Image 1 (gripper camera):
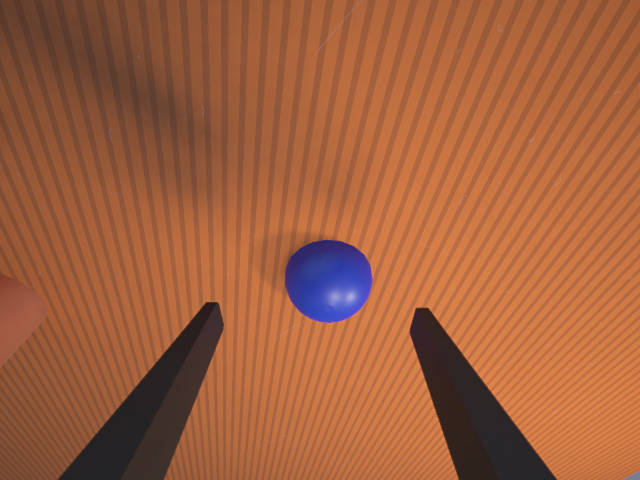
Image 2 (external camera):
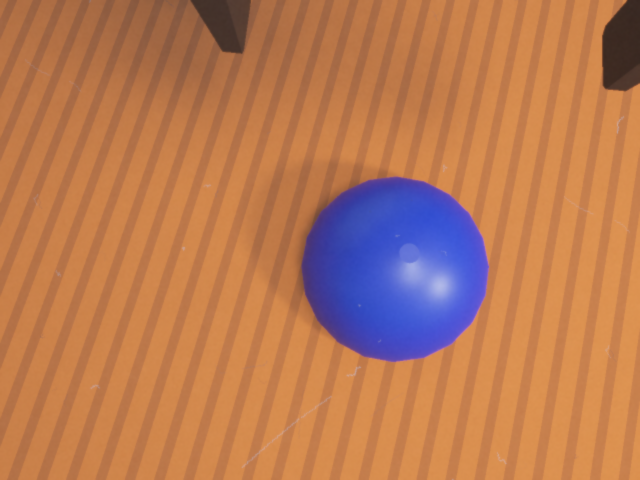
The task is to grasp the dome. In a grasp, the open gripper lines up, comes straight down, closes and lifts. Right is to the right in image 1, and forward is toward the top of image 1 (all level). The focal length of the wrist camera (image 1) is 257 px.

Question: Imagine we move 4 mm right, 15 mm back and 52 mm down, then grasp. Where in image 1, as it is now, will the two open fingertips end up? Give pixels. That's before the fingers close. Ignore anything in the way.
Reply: (259, 271) and (391, 275)

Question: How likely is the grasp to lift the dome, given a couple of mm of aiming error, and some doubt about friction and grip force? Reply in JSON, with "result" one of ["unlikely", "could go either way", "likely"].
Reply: {"result": "unlikely"}
